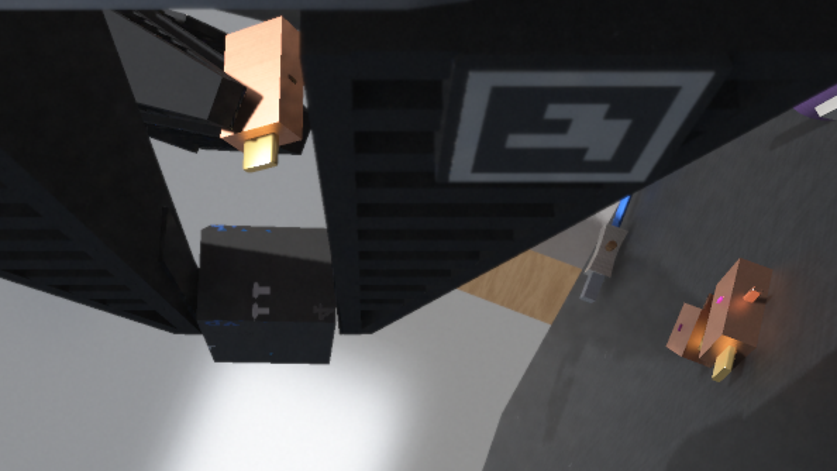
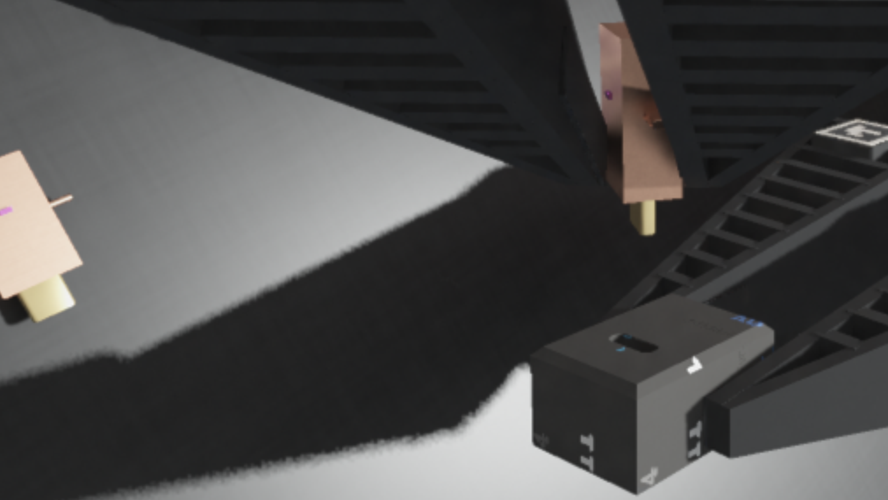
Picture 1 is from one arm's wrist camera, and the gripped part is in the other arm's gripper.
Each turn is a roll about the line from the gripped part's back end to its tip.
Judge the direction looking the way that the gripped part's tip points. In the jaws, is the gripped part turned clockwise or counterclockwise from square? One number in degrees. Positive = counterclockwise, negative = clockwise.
20

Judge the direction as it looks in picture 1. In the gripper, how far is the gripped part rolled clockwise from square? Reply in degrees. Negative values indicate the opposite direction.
20

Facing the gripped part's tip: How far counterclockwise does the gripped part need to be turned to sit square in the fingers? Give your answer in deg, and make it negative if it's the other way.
20
